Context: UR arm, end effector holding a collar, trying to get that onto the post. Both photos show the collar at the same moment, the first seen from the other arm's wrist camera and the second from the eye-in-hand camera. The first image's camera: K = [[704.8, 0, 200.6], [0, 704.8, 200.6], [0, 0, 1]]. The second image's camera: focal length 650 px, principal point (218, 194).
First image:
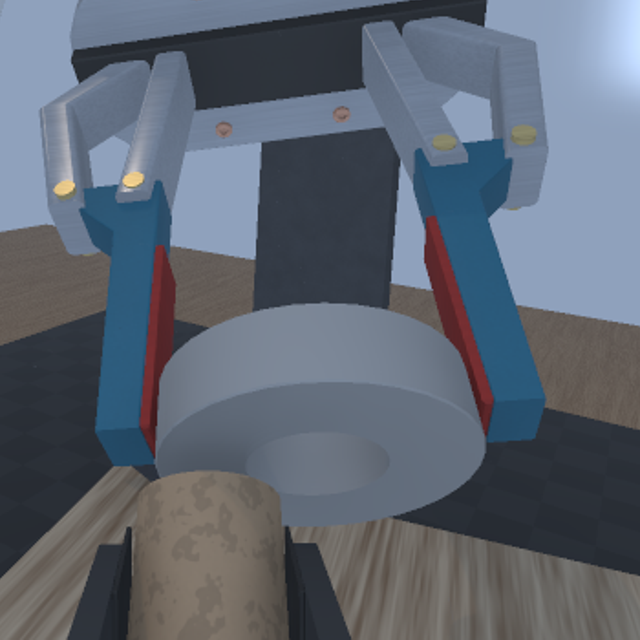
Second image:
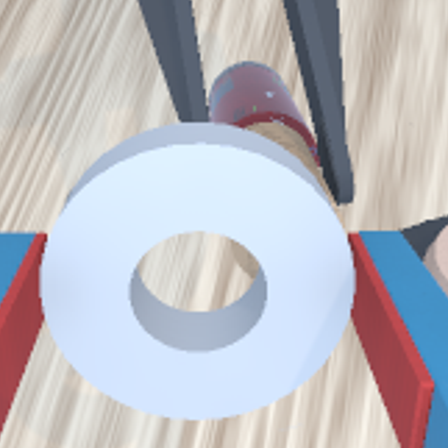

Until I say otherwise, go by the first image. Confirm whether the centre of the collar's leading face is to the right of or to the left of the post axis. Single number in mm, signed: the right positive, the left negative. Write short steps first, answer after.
Leading end at (317, 466), post at (209, 502)
Gap along the axis ≈ 5.2 mm
Pushed straight on, it lands at (320, 500)
Its miss has a component of 111.4 px to the right
Scale that way ≈ 6.77 px/mm
Offset = 111.4 / 6.77 = 16.5 mm
Answer: 16.5

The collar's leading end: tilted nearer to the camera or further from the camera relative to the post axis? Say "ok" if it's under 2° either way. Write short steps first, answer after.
Leading end at (317, 466)
10 mm back along its center line: (310, 406)
If it were straight, that would be at (310, 406)
The difference has a component of 0.3 px nearer to the camera
At about 3.13 px/mm, that's 0.3 / 3.13 = 0.1 mm
Its tail end leans asin(0.1 / 10) = 1° that way, so its leading end points further from the camera
Answer: ok
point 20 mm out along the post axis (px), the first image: (210, 383)
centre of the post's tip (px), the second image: (288, 237)
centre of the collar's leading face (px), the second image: (198, 258)
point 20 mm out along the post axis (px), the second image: (304, 294)
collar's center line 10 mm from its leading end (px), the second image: (198, 287)
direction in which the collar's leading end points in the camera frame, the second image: [-0.03, -0.37, 0.93]
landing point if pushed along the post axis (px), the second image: (198, 245)

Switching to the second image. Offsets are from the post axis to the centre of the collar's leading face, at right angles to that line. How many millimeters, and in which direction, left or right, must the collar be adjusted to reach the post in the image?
16.4 mm, right

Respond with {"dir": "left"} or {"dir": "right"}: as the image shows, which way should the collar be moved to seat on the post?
{"dir": "right"}
